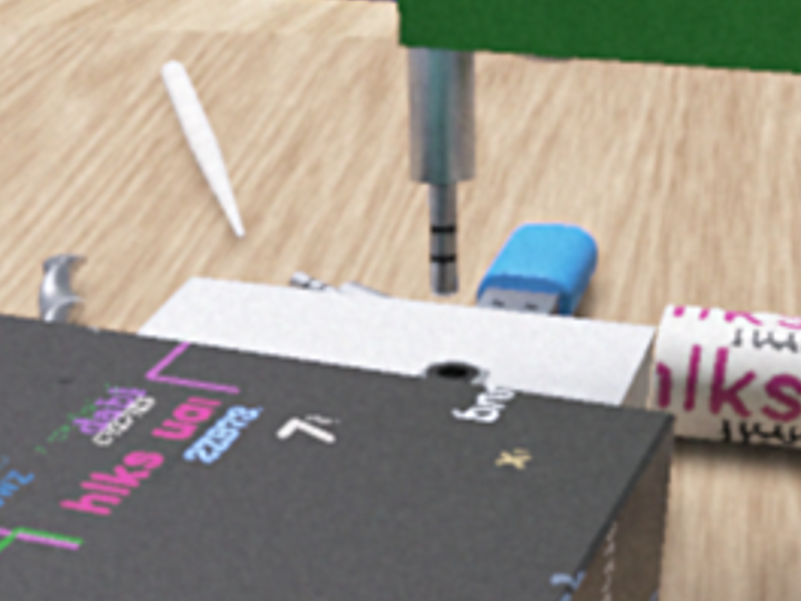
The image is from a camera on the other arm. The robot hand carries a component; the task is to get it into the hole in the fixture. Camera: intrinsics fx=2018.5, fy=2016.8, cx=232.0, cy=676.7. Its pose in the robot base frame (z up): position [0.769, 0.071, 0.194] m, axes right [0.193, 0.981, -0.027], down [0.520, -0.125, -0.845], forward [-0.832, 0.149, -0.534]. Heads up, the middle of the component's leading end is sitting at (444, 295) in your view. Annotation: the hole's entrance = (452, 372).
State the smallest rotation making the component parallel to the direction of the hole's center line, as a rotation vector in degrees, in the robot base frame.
[0, 9, 0]

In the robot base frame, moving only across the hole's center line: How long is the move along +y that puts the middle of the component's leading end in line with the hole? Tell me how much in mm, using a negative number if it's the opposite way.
+1.7

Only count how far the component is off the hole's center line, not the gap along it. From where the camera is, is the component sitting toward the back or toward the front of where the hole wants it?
front

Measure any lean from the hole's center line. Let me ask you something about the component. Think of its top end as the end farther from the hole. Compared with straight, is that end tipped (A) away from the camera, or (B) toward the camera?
A

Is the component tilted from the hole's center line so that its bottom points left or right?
right

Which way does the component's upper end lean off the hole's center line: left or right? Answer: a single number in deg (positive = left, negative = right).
+2.6

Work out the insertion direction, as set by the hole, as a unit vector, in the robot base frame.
[0.00, 0.00, -1.00]
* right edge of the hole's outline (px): (468, 372)
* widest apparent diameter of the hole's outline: 32 px
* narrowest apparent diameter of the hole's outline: 13 px
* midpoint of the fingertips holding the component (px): (401, 1)
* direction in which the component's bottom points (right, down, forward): [0.06, 0.92, 0.39]
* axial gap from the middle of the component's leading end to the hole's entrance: 11.0 mm
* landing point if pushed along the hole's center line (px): (441, 378)
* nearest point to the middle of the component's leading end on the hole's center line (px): (455, 289)
